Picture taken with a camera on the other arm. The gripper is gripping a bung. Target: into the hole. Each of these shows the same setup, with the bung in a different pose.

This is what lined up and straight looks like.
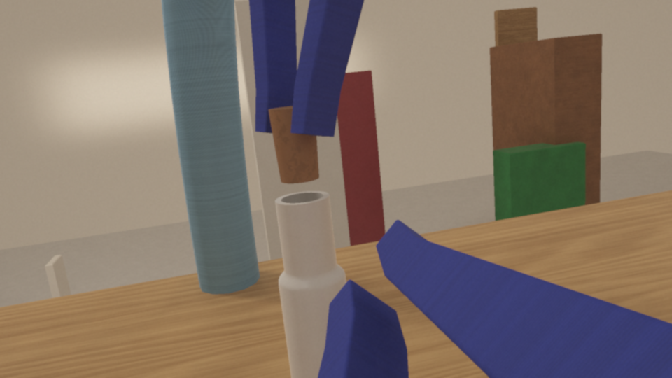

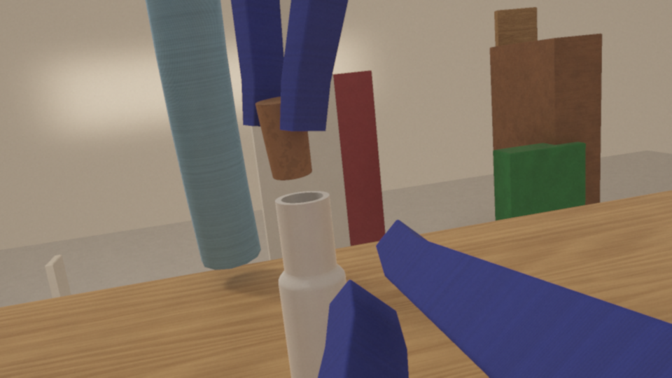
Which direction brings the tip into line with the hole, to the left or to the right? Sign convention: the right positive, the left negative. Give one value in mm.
3.0

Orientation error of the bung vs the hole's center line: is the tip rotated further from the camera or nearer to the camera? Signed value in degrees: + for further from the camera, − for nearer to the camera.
6
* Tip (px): (292, 173)
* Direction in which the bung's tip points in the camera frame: [0.14, 0.94, 0.32]

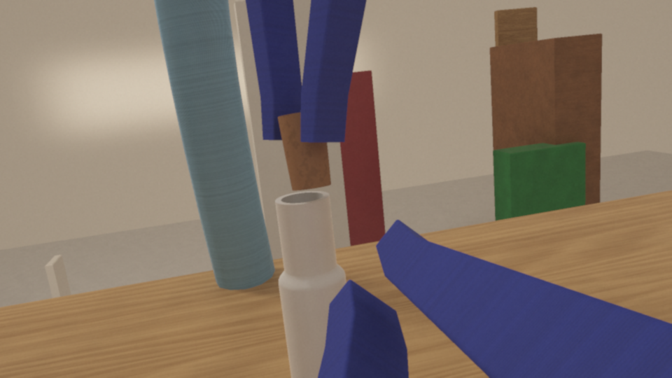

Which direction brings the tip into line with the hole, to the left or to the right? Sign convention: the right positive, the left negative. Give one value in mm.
-4.6

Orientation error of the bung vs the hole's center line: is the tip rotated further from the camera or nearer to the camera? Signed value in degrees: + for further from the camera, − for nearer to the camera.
-8
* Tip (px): (311, 187)
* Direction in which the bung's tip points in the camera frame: [0.14, 0.99, 0.09]

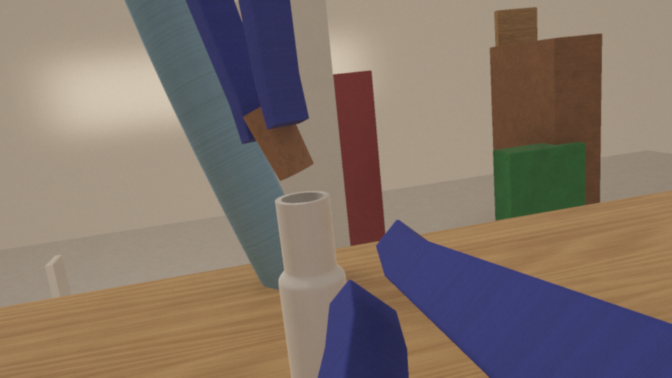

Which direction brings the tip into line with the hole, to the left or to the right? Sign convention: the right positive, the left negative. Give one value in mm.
1.0

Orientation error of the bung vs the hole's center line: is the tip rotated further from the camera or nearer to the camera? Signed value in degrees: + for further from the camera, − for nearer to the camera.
-6
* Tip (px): (296, 172)
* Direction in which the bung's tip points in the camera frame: [0.45, 0.88, 0.14]

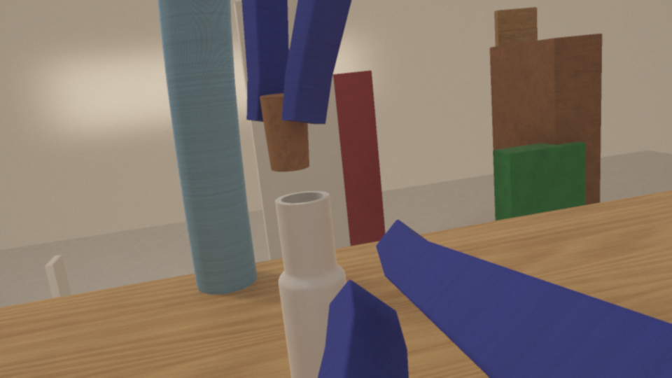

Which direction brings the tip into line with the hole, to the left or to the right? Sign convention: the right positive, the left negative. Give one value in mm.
3.7

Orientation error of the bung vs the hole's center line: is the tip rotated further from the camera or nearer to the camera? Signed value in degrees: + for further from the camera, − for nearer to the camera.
2
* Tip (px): (290, 167)
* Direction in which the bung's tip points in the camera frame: [0.07, 0.96, 0.25]

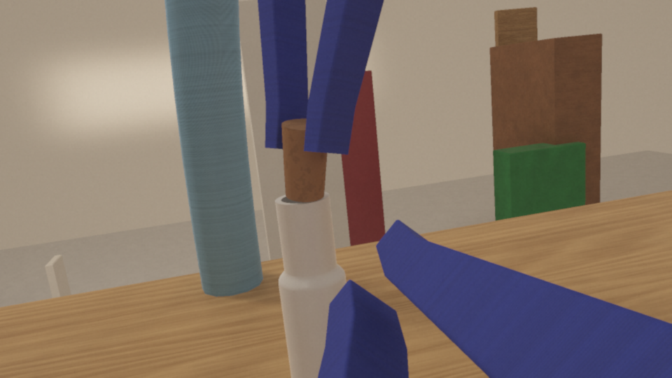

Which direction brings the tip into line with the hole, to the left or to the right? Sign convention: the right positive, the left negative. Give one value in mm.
-1.3

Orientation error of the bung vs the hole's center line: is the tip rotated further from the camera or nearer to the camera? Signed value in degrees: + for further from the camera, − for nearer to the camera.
9
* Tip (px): (304, 194)
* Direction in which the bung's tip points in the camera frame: [-0.03, 0.93, 0.37]

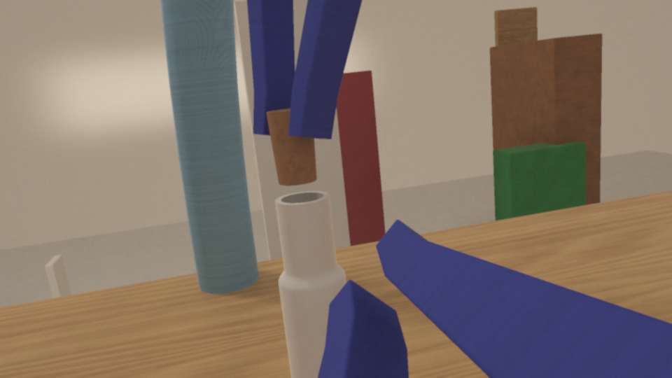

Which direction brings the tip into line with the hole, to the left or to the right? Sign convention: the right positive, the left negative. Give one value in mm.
1.1

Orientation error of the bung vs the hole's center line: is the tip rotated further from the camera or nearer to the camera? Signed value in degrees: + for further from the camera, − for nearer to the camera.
0
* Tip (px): (297, 181)
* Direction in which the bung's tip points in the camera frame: [0.10, 0.97, 0.22]

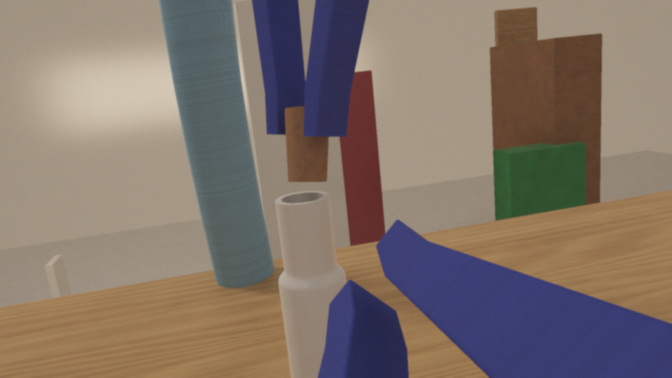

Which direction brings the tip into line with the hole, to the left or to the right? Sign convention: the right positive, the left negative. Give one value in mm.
-3.1

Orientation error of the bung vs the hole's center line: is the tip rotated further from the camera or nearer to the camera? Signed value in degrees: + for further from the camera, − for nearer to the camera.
-11
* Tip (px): (307, 181)
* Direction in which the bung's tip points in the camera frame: [0.00, 1.00, 0.02]
